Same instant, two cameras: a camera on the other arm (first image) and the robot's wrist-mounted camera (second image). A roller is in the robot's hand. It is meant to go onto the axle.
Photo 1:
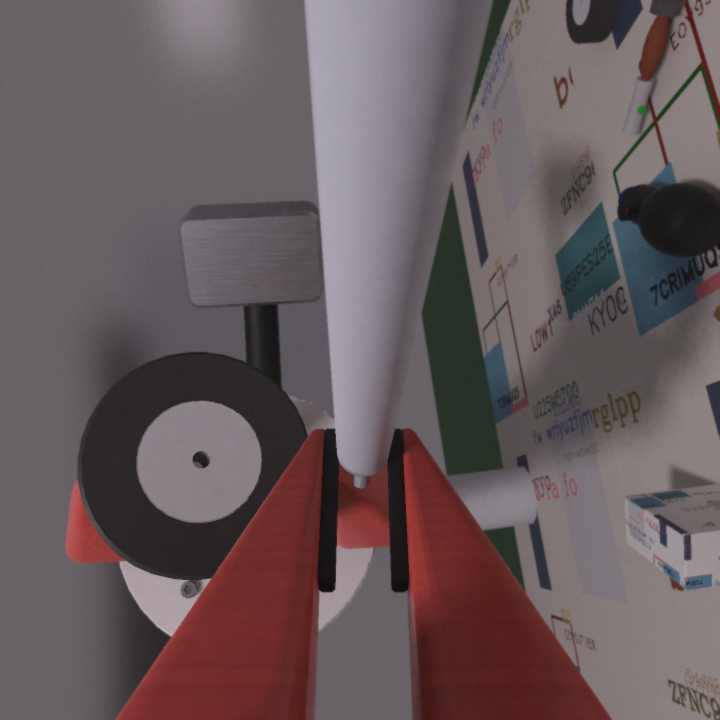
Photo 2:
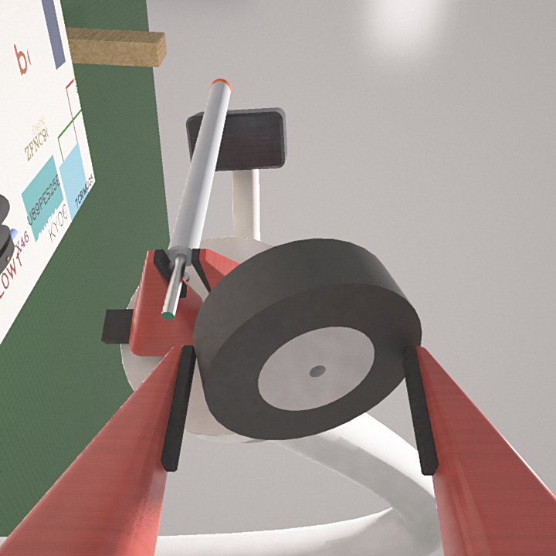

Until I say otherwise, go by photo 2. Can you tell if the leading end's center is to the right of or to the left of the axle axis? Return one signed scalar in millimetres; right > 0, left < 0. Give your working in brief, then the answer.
Leading end at [295, 321], axle at [168, 316]
Gap along the axis ≈ 7.6 mm
Pushed straight on, it lands at [295, 296]
Its miss has a component of 124.4 px right
Scale that way ≈ 4.07 px/mm
Offset = 124.4 / 4.07 = 30.6 mm
So: 30.6
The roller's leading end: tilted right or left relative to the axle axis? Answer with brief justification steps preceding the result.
Leading end at [295, 321]
10 mm back along its center line: [309, 353]
If it were straight, that would be at [295, 357]
The difference has a component of 12.9 px right
At about 4.6 px/mm, that's 12.9 / 4.6 = 2.8 mm
Its rear end leans asin(2.8 / 10) = 16° that way, so its leading end points left
So: left
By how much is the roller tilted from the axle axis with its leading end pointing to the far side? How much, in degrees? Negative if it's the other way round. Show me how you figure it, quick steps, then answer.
Leading end at [295, 321]
10 mm back along its center line: [309, 353]
If it were straight, that would be at [295, 357]
The difference has a component of 4.0 px to the near side
At about 2.8 px/mm, that's 4.0 / 2.8 = 1.4 mm
Its rear end leans asin(1.4 / 10) = 8° that way, so its leading end points to the far side
So: 8
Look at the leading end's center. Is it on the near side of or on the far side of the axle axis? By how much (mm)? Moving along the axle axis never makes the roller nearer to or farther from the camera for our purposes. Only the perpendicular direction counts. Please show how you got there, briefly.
Leading end at [295, 321], axle at [168, 316]
Gap along the axis ≈ 7.6 mm
Pushed straight on, it lands at [295, 296]
Its miss has a component of 34.0 px to the near side
Scale that way ≈ 2.63 px/mm
Offset = 34.0 / 2.63 = 12.9 mm
So: 12.9 mm to the near side
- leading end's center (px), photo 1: [201, 459]
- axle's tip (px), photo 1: [360, 479]
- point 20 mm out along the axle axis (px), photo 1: [359, 498]
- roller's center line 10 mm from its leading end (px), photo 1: [196, 466]
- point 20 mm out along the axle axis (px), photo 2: [152, 384]
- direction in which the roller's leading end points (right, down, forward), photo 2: [-0.27, -0.62, 0.74]
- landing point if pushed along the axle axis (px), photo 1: [193, 450]
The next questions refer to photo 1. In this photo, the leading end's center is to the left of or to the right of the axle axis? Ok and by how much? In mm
32.7 mm left
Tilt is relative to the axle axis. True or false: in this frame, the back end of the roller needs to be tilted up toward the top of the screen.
False
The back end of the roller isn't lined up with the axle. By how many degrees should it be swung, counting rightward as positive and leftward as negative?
+18°
